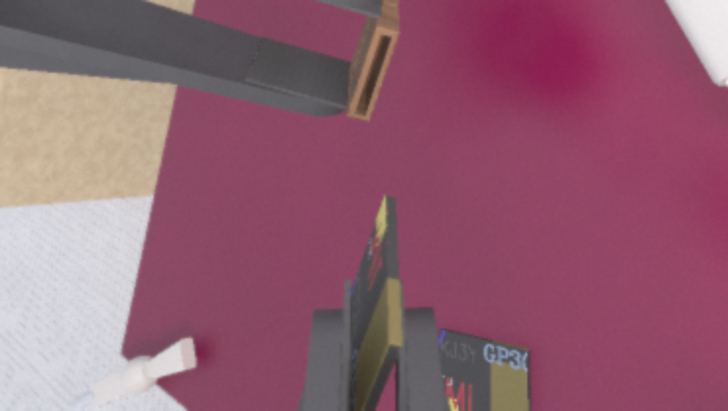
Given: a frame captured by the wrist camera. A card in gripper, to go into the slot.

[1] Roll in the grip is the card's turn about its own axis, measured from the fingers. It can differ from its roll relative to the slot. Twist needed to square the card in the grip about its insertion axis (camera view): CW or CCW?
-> CCW

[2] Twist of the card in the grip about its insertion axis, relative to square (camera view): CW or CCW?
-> CW

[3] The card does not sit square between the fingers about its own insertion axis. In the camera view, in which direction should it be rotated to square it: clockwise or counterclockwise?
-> Counterclockwise
